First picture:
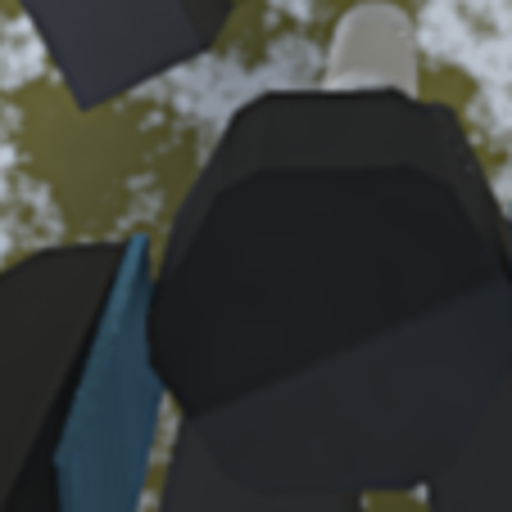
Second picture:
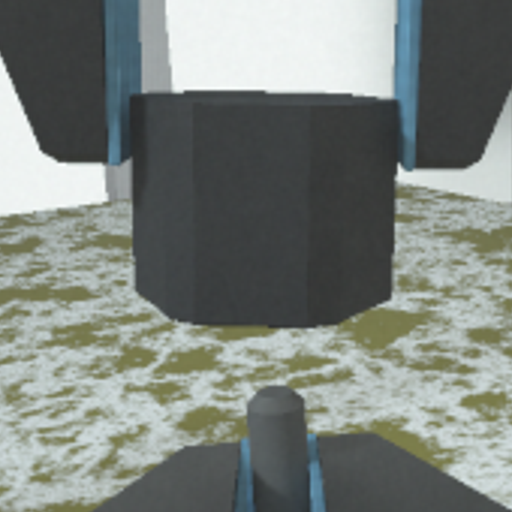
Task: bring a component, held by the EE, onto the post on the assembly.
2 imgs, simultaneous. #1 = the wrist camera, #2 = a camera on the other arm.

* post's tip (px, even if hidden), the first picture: (350, 233)

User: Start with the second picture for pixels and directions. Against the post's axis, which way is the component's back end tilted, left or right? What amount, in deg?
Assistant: 4° right

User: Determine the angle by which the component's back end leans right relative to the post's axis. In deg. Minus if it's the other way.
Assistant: 4
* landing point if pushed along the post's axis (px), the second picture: (270, 377)
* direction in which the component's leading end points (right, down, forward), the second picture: [-0.02, 0.97, 0.22]
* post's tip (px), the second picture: (274, 391)

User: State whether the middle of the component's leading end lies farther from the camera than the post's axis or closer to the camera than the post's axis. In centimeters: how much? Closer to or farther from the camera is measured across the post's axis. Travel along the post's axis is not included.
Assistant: 0.4 cm farther
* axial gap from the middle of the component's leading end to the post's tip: 0.8 cm
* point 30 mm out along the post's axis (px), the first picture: (323, 434)
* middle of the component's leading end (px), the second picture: (264, 293)
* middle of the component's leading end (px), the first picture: (333, 227)

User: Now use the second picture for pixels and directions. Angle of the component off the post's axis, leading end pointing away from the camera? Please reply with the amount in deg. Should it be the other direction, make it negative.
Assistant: 0
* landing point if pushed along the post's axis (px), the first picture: (340, 189)
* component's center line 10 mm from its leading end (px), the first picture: (335, 284)

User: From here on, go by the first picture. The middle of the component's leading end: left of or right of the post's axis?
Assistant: left

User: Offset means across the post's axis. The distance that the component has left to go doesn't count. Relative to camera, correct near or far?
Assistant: Far

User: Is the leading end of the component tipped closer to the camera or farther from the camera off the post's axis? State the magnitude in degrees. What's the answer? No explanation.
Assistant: 1° farther
